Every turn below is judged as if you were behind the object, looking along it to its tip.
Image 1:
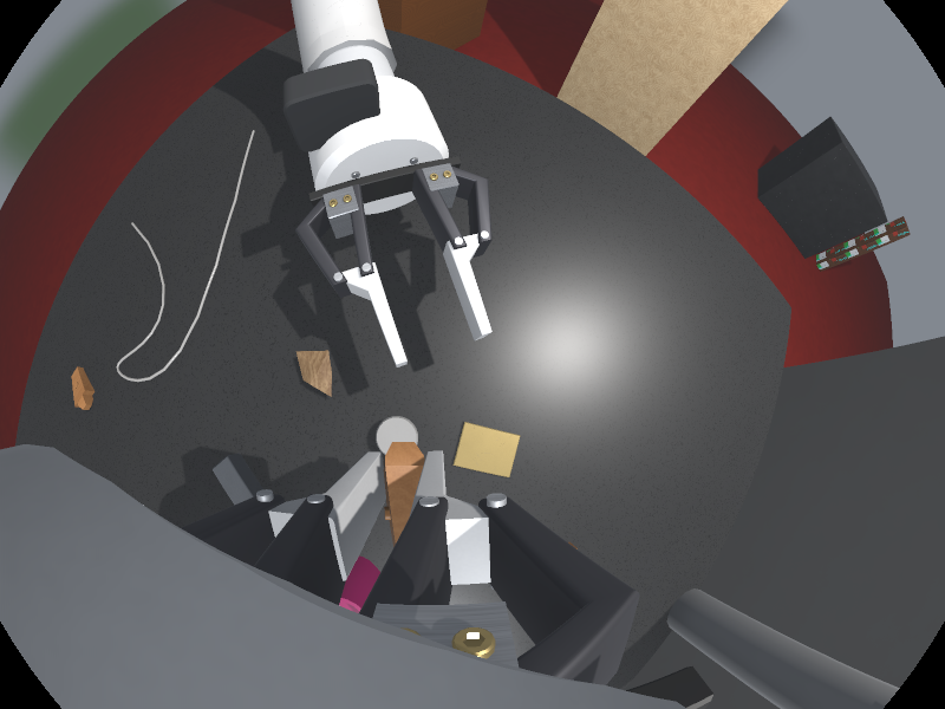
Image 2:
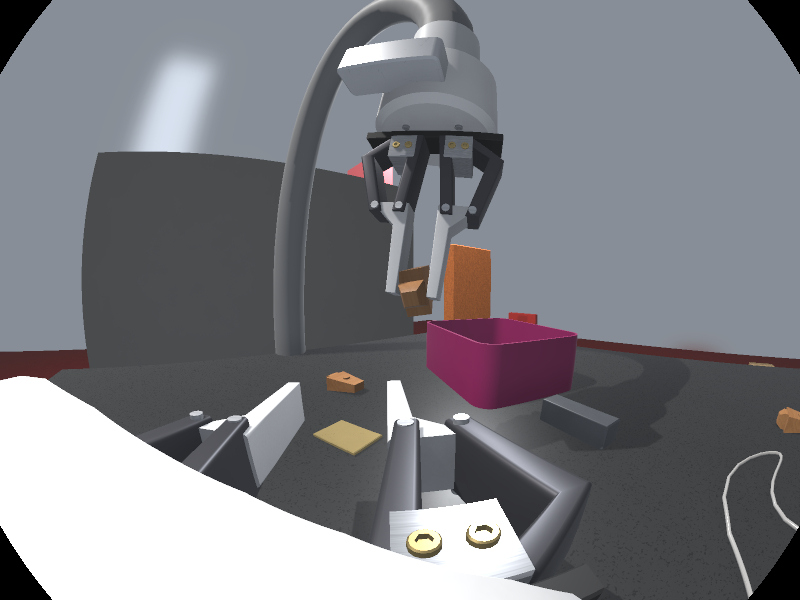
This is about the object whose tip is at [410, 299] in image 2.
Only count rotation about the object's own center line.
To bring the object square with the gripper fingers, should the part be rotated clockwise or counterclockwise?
counterclockwise
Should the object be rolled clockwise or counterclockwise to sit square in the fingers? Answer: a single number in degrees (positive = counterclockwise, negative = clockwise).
16
